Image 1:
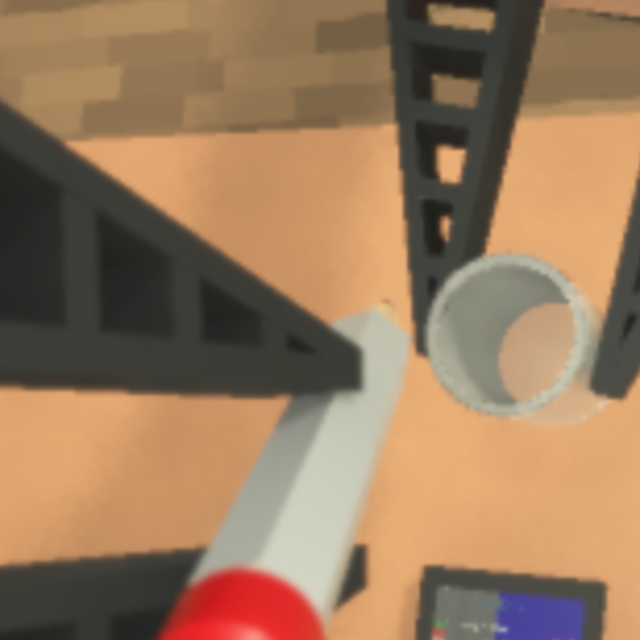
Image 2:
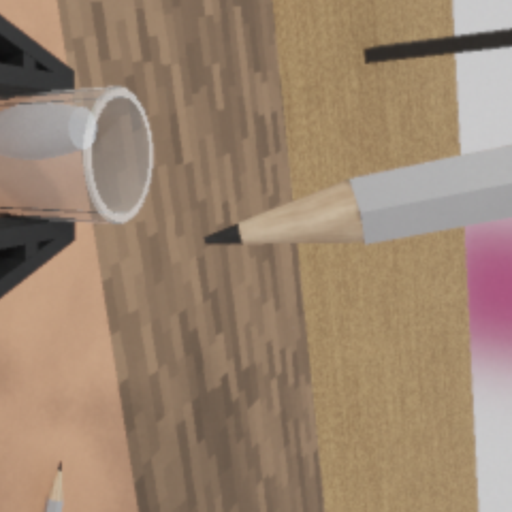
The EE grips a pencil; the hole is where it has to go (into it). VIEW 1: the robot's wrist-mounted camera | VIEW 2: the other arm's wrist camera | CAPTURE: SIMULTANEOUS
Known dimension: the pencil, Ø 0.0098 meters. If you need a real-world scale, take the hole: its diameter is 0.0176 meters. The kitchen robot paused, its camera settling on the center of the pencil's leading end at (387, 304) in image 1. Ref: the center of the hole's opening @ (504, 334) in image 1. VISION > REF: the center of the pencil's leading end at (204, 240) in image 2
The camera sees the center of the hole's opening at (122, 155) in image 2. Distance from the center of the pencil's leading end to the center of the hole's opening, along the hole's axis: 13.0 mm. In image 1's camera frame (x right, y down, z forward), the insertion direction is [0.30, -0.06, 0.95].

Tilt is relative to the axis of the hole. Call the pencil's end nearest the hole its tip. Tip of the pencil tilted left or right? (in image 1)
Left
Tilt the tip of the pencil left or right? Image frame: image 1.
Right
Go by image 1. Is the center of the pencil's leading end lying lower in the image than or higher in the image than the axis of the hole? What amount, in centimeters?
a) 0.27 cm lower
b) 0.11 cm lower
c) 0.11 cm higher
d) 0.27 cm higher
d
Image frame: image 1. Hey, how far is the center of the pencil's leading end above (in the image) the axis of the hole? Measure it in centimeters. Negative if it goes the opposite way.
0.27
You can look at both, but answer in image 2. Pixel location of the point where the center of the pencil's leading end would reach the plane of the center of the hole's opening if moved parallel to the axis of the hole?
(122, 234)
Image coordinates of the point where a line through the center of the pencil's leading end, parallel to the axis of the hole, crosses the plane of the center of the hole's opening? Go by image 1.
(415, 316)
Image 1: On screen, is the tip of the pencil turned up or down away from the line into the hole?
up
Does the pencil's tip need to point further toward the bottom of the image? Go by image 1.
Yes
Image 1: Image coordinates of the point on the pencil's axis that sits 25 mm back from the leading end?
(361, 368)
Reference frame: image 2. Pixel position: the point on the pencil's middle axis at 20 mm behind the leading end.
(357, 210)
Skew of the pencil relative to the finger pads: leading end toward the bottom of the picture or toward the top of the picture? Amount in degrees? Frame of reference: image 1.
22 deg up
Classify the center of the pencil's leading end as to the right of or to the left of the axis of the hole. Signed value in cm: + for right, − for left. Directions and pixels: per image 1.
-1.15
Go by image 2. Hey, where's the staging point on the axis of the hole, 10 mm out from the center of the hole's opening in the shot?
(185, 155)
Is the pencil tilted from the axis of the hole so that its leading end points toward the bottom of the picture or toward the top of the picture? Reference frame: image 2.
down
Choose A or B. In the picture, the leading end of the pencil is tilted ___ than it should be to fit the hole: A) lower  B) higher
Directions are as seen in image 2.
A
